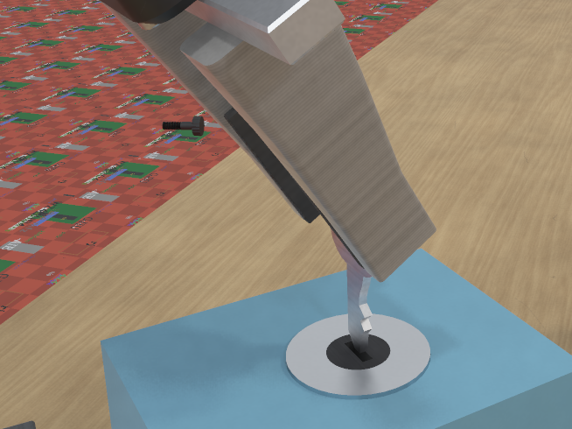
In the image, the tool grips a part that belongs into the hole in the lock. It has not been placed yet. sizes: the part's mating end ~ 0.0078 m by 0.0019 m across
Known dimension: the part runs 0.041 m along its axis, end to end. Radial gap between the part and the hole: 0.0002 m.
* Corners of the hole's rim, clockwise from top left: (344, 343), (353, 340), (372, 358), (362, 362)
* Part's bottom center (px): (361, 349)
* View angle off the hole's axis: 57°
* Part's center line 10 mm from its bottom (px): (360, 308)
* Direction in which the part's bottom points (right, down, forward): [0.00, 0.95, 0.32]

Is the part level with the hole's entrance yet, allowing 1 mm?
Yes
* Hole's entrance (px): (358, 351)

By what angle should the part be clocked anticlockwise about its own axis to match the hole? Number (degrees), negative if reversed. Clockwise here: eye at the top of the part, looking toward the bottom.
0
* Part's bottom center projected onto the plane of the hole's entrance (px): (361, 349)
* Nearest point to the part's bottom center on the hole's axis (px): (358, 350)
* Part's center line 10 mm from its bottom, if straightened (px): (360, 308)
